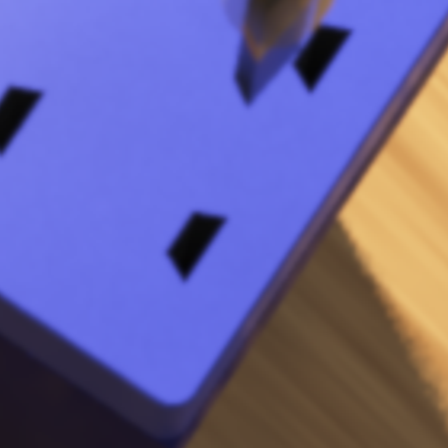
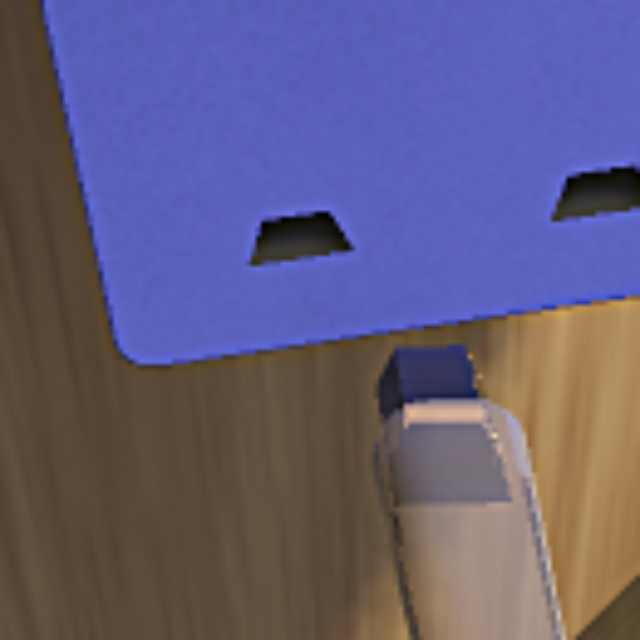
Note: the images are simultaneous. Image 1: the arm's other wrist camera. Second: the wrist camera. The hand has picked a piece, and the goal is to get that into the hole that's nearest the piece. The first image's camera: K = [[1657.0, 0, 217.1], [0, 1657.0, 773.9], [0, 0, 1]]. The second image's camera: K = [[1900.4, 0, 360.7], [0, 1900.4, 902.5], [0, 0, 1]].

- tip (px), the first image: [261, 70]
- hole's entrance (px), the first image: [193, 241]
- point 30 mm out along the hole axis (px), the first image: [218, 122]
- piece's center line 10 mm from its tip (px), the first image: [273, 15]
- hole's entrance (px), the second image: [298, 237]
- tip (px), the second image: [428, 364]
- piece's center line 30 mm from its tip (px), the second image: [477, 591]
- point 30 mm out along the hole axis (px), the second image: [317, 412]
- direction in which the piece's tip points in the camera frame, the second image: [-0.06, -0.63, 0.77]
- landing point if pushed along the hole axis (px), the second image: [397, 221]
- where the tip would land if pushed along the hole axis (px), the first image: [233, 178]
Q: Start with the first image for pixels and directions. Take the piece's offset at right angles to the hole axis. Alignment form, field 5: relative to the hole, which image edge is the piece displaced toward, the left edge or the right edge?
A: Right edge
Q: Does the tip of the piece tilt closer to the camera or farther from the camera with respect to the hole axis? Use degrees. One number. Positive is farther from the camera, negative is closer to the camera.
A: 0
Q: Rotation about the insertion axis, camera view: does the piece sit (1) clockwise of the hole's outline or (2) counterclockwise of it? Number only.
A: 1
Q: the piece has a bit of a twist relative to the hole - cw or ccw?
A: cw
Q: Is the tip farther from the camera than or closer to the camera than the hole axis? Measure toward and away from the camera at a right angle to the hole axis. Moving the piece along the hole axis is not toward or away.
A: farther
